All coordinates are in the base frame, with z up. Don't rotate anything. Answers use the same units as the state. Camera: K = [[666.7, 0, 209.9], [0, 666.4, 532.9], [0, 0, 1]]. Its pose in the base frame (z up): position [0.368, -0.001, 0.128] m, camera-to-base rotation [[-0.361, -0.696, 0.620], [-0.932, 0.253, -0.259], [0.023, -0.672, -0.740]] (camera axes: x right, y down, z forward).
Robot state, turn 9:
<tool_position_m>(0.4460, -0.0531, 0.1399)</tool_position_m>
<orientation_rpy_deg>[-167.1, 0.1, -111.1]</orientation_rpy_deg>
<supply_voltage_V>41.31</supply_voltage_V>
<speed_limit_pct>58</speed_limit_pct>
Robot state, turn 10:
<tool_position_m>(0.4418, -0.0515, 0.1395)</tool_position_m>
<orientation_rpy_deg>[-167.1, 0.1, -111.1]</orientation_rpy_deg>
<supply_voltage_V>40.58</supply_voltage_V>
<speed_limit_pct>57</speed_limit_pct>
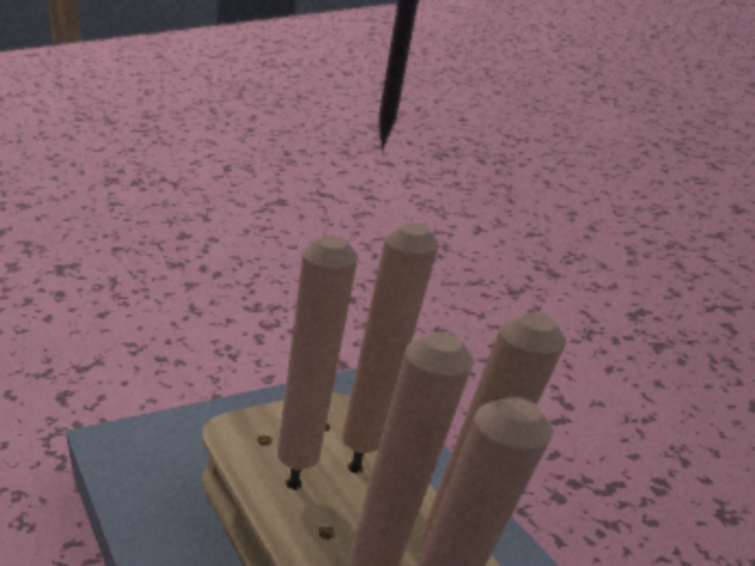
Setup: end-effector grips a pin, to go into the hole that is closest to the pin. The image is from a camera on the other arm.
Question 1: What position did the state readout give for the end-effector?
(0.4418, -0.0515, 0.1395)

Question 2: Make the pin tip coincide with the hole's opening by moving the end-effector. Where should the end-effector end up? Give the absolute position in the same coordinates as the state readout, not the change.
(0.4398, -0.0546, 0.0717)

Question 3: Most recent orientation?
[-167.1, 0.1, -111.1]
